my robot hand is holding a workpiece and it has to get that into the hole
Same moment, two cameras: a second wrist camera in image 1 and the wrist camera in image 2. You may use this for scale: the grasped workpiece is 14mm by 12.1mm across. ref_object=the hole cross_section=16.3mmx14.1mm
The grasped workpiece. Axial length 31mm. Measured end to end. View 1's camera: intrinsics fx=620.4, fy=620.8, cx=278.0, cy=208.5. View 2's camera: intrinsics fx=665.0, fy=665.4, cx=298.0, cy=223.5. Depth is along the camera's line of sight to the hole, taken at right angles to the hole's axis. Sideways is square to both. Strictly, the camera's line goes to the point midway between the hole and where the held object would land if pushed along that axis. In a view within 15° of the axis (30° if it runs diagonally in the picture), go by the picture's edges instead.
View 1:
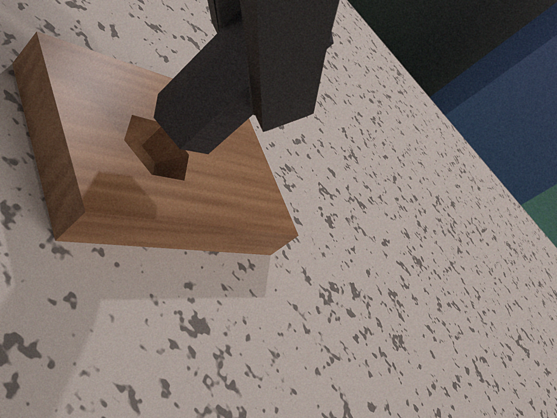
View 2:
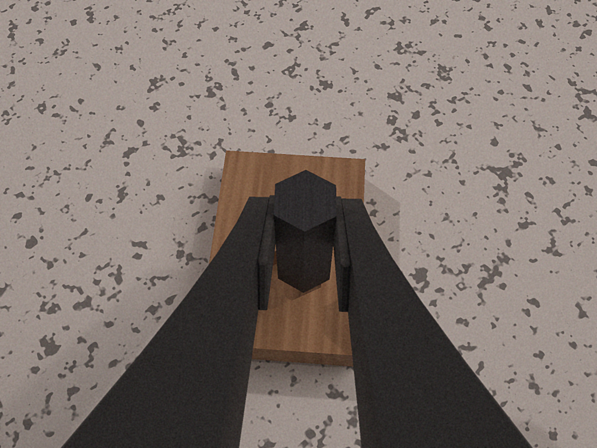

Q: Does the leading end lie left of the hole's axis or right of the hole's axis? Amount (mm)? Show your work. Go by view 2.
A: Leading end at [304, 265], hole at [294, 270]
Gap along the axis ≈ 10.2 mm
Pushed straight in, it lands at [303, 282]
Its miss has a component of 9.6 px right
Scale that way ≈ 3.97 px/mm
Offset = 9.6 / 3.97 = 2.4 mm
Answer: 2.4 mm right

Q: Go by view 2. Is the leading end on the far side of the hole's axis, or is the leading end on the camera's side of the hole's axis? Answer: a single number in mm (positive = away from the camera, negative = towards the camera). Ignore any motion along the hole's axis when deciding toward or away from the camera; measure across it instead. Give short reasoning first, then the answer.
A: View 2: leading end at [304, 265], hole at [294, 270]
View 1: leading end at [183, 124], hole at [158, 147]
Let g be the gap along the axis, d the offset away from view 2's camera, and s the offset to the right in view 2
s ≈ 2.4 mm
In view 2 it looks 1.2 mm out along the axis: 0.41 g + 0.91 d - 0.02 s = 1.2
In view 1 it looks 6.2 mm out along the axis: 0.82 g + 0.46 d - 0.34 s = 6.2
Solving: g = 10.4 mm, d = -3.3 mm
Answer: -3.3
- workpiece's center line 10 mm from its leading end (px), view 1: [218, 90]
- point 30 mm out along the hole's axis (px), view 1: [263, 47]
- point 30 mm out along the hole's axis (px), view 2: [293, 213]
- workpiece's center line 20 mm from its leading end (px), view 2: [304, 225]
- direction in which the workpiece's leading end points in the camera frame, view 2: [0.00, 0.47, 0.88]
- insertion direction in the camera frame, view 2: [0.00, 0.47, 0.88]
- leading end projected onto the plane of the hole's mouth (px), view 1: [149, 156]
